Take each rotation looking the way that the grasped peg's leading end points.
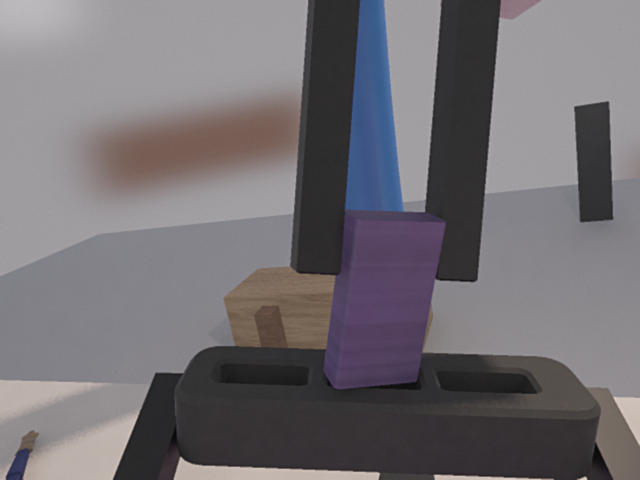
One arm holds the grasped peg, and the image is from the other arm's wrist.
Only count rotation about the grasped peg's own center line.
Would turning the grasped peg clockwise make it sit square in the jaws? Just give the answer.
yes
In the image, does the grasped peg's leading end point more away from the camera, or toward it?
away
